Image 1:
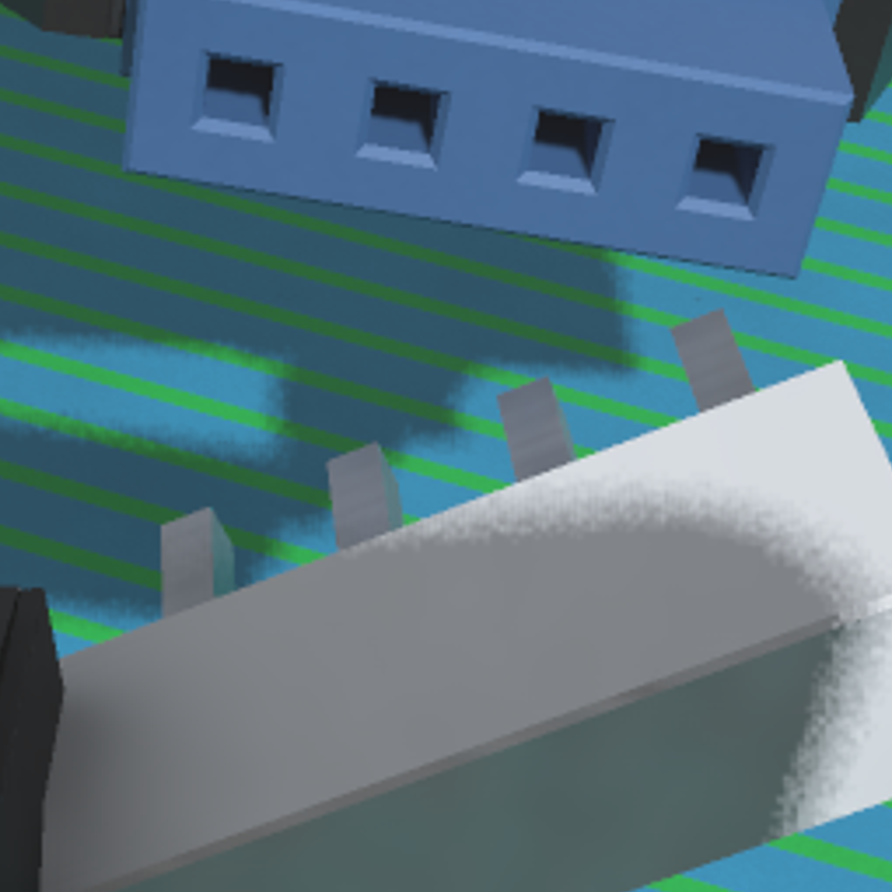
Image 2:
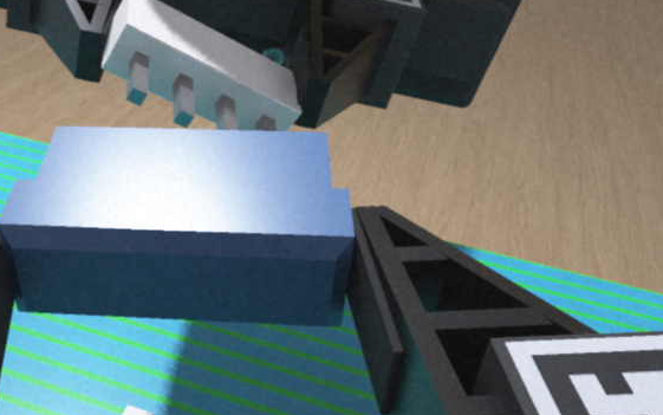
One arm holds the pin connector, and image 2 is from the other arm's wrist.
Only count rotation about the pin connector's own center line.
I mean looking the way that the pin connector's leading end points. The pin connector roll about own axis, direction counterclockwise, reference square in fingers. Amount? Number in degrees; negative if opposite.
18.8
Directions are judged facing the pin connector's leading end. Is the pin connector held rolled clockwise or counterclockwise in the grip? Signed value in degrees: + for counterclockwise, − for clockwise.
-18.8
